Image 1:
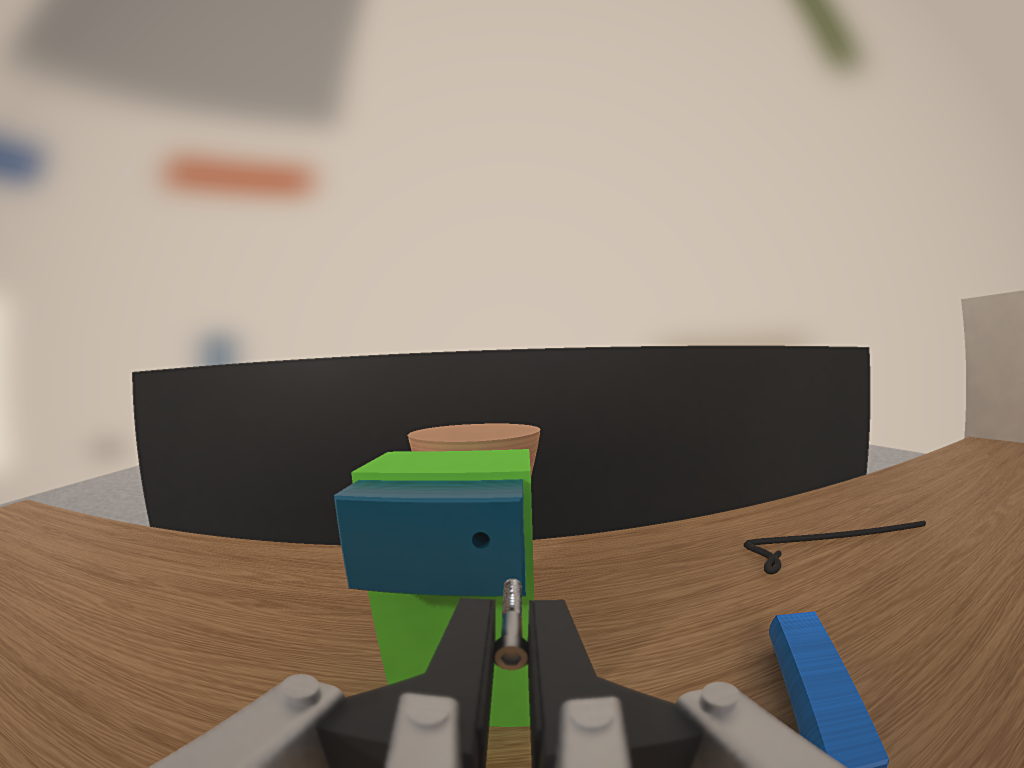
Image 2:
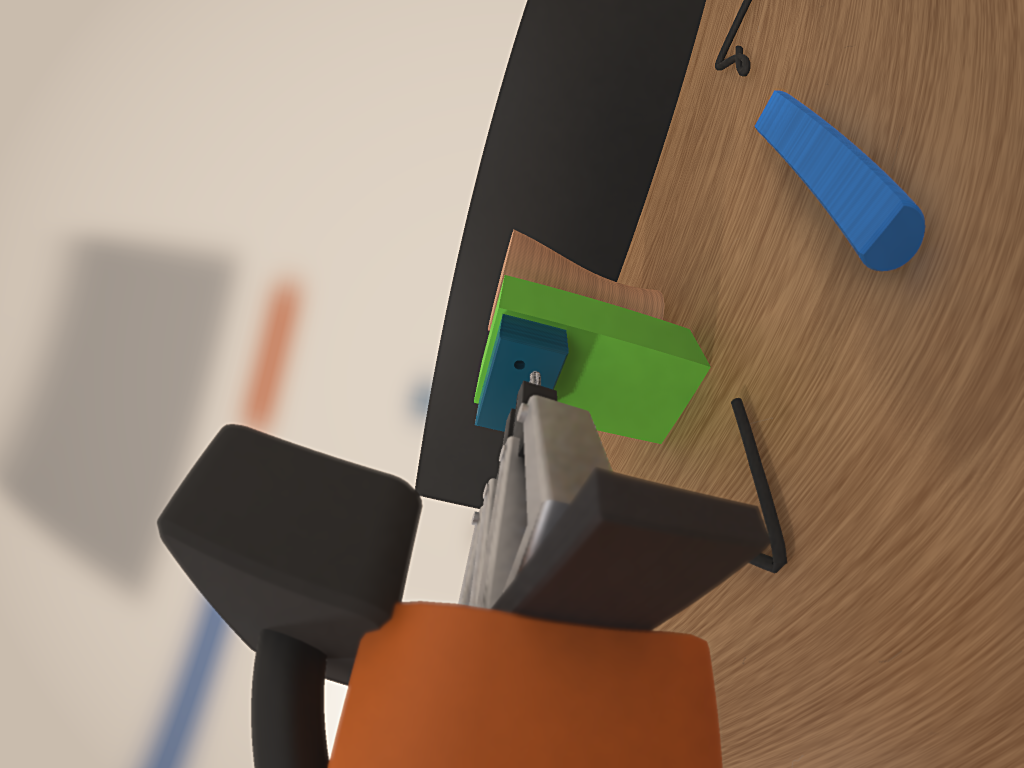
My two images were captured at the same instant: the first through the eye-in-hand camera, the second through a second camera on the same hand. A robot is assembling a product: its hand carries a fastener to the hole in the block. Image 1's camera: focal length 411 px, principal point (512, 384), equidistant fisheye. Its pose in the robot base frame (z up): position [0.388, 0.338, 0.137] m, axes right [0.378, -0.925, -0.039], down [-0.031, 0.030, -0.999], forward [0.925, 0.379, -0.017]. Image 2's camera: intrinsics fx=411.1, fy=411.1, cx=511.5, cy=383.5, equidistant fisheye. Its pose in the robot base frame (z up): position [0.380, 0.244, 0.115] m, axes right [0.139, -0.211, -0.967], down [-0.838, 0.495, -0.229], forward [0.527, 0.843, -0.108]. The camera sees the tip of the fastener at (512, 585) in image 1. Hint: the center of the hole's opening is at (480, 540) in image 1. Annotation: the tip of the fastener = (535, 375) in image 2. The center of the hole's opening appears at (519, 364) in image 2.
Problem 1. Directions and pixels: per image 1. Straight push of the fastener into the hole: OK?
No. Swing the fastener's rear end 2° further from the camera, pivoting on its tip. Shift the fastener 9.3 mm to the left and 2.9 mm nearer to the camera. Then push it straight in.
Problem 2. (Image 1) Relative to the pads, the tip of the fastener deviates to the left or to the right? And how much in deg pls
0°
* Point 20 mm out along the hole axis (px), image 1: (471, 575)
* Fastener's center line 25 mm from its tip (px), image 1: (511, 649)
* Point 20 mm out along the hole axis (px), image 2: (517, 395)
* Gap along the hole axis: 16.8 mm
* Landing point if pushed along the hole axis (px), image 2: (535, 351)
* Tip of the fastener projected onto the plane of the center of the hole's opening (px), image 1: (514, 555)
